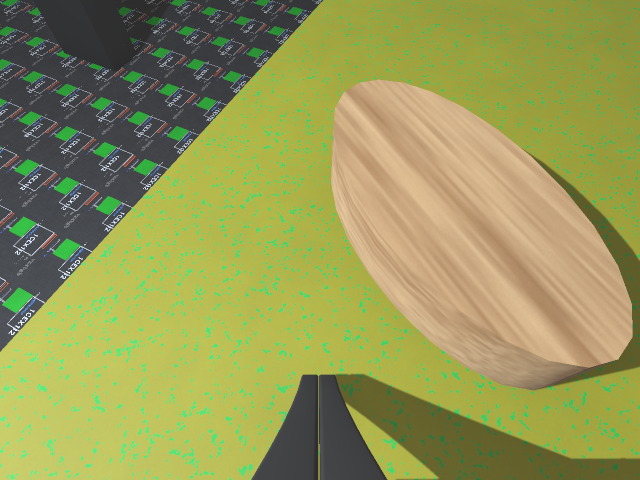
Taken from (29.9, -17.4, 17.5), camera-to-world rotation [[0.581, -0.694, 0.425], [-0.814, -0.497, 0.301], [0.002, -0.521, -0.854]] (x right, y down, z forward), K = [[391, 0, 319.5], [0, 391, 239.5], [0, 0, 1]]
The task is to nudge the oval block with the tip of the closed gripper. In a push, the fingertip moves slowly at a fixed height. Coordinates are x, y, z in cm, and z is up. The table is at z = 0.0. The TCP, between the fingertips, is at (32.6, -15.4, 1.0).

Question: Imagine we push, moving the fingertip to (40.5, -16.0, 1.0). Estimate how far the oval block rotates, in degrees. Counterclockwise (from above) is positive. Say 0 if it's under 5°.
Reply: 0
